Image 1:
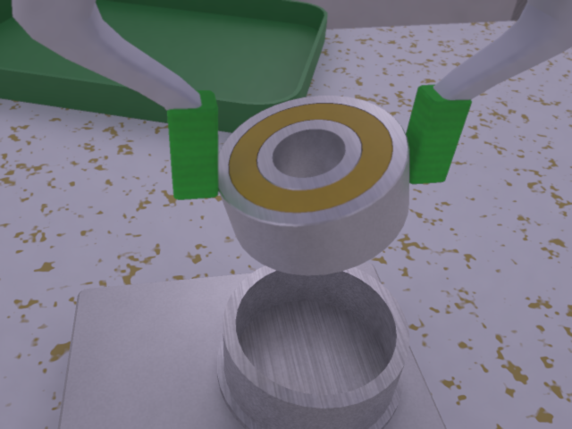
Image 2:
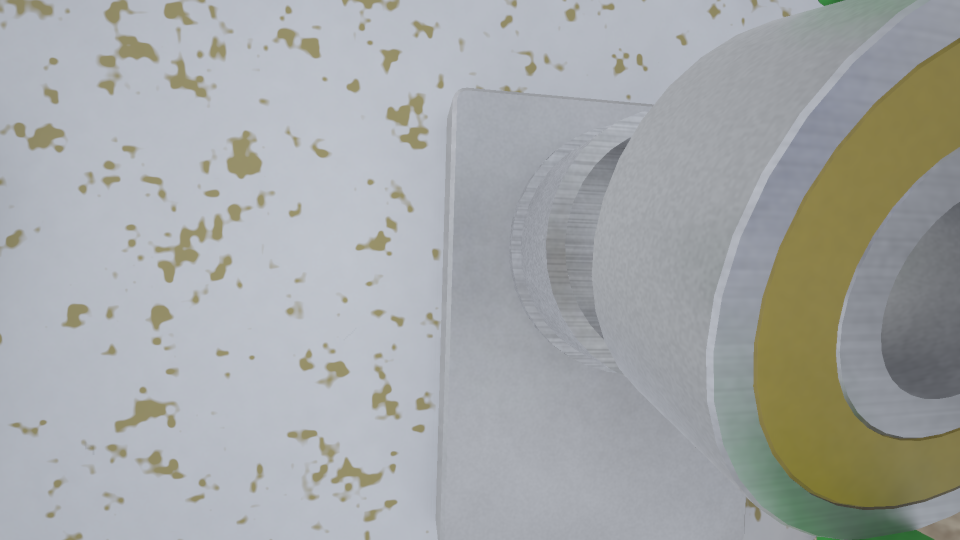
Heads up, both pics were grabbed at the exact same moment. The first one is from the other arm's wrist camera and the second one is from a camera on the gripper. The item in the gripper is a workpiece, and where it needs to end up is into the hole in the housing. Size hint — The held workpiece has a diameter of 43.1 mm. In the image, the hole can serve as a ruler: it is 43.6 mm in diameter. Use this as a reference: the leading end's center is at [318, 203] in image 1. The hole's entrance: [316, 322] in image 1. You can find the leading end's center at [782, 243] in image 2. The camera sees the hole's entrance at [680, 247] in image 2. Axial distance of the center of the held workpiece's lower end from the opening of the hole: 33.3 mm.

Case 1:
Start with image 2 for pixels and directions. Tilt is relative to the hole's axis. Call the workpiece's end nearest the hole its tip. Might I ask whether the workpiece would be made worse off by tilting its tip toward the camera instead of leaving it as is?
Yes

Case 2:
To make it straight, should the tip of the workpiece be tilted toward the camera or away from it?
The tip should be tilted 3° away from the camera.

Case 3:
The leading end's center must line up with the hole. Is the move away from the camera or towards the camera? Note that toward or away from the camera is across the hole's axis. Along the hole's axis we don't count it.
Away

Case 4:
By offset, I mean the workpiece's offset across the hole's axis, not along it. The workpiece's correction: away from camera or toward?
Away from the camera.

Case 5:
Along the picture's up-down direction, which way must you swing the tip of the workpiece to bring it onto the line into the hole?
Downward

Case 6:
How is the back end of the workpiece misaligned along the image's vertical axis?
Tilted down

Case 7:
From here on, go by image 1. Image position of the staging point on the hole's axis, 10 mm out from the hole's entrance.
[319, 297]

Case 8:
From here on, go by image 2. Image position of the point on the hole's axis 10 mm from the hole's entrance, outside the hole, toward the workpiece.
[718, 246]

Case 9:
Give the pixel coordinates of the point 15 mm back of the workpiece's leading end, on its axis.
[952, 290]

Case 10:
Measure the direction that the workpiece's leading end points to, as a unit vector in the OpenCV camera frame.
[-0.22, -0.28, 0.94]

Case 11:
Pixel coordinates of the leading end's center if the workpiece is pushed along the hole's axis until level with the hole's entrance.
[629, 248]

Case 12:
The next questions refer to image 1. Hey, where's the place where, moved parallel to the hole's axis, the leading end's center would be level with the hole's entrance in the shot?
[306, 294]
